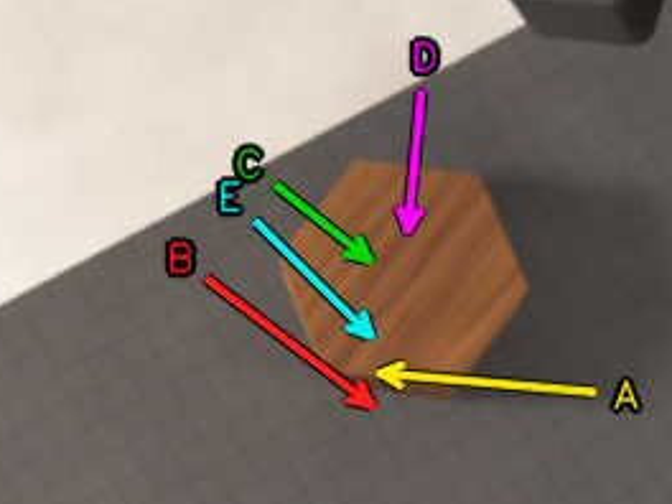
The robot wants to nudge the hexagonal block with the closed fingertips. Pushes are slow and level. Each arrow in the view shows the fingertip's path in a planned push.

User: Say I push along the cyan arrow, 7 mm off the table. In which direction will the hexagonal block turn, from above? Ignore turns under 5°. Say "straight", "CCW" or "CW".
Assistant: CCW
